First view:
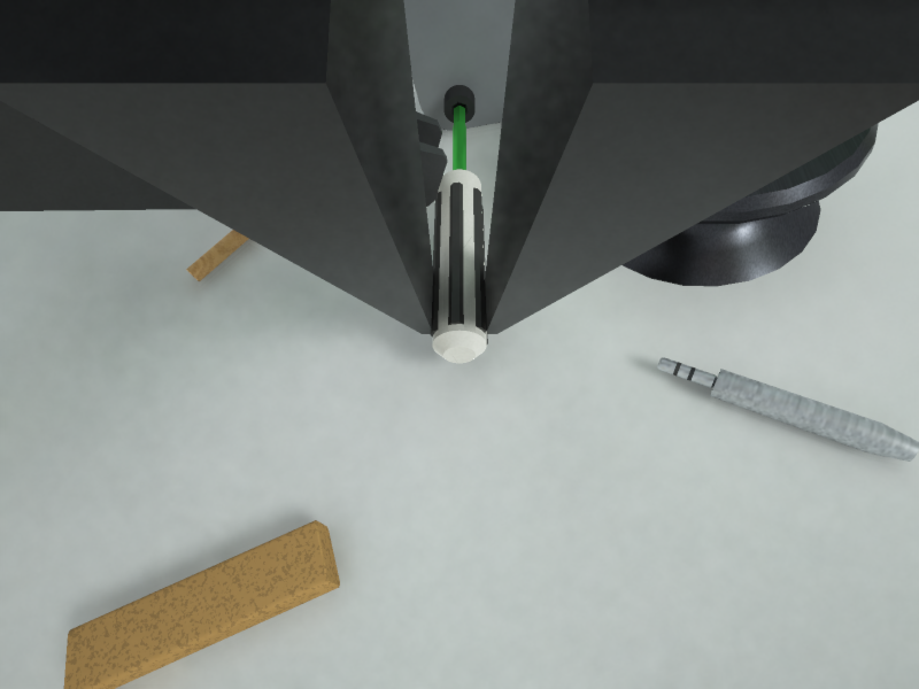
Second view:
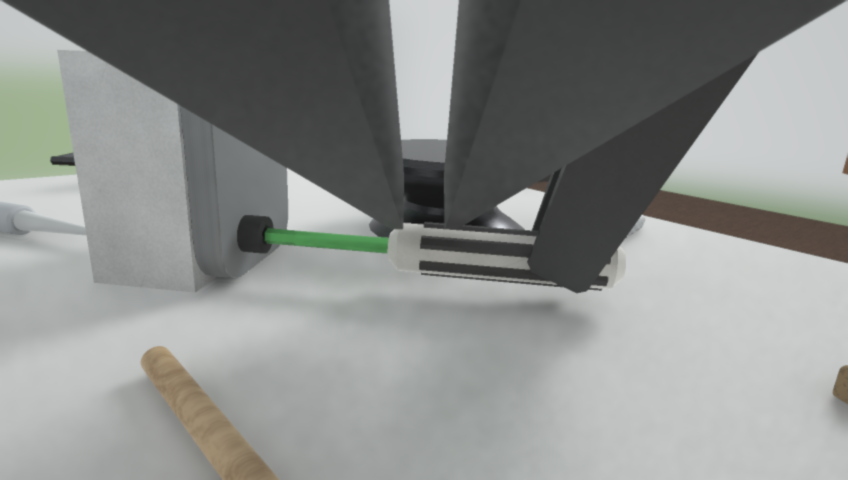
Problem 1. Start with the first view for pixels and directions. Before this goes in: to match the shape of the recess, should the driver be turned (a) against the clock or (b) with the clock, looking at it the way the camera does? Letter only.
a
